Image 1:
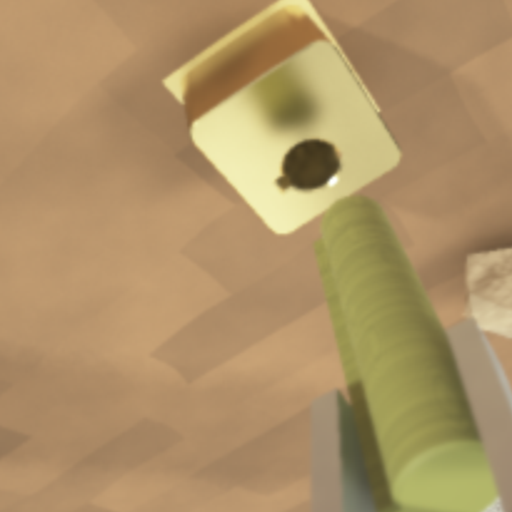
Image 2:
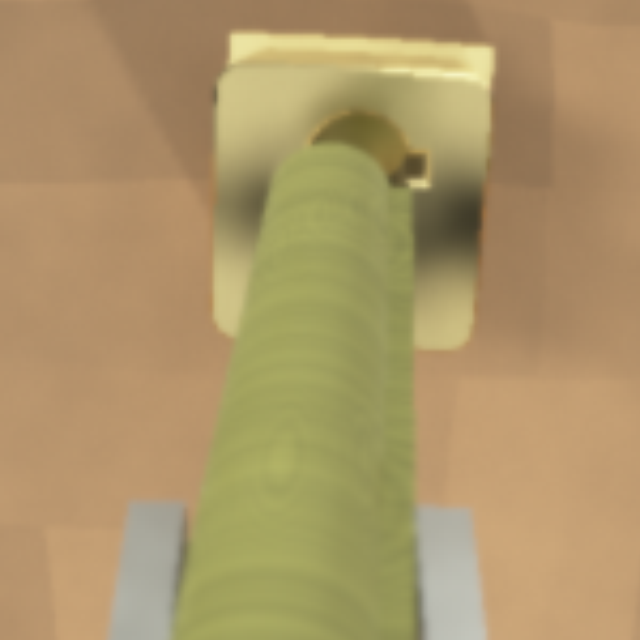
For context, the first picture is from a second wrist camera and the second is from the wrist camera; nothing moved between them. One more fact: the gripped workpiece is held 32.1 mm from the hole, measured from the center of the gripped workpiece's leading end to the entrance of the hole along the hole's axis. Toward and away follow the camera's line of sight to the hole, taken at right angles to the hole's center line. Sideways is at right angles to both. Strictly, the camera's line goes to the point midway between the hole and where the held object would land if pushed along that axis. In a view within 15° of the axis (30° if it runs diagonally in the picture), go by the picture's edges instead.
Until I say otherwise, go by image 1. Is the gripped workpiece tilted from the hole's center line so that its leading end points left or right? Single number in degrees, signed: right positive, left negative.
2
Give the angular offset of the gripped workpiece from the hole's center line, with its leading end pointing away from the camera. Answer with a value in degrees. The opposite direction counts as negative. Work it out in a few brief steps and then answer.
Leading end at (353, 224)
50 mm back along its center line: (395, 331)
If it were straight, that would be at (424, 370)
The difference has a component of 41.0 px closer to the camera
At about 3.39 px/mm, that's 41.0 / 3.39 = 12.1 mm
Its rear end leans asin(12.1 / 50) = 14° that way, so its leading end points farther from the camera
So: 14
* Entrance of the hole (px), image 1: (311, 166)
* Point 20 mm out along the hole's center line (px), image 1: (329, 203)
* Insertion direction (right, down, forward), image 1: [-0.24, -0.75, 0.62]
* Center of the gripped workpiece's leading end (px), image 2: (330, 195)
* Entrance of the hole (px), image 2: (358, 164)
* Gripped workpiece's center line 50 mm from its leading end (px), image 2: (303, 412)
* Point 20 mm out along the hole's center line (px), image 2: (354, 186)
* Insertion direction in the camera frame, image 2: [0.04, -0.45, 0.89]
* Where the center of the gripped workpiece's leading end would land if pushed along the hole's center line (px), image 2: (340, 158)
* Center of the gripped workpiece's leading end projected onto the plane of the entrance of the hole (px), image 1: (321, 162)
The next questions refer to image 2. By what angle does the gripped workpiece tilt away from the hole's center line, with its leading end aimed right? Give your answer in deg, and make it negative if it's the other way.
0
